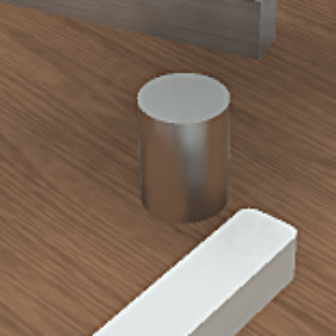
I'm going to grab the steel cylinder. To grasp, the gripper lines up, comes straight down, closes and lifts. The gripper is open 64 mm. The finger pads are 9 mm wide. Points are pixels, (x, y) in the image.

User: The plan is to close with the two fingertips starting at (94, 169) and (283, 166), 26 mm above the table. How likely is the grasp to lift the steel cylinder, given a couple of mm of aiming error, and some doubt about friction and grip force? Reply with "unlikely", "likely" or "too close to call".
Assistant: unlikely
